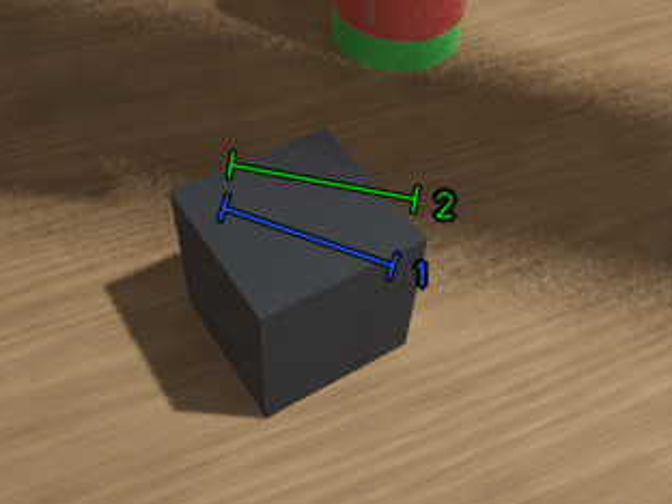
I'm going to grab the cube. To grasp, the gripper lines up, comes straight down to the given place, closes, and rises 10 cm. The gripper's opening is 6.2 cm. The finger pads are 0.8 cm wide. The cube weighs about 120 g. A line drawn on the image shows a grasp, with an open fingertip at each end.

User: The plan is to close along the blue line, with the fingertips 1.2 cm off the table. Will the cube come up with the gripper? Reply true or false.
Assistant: false
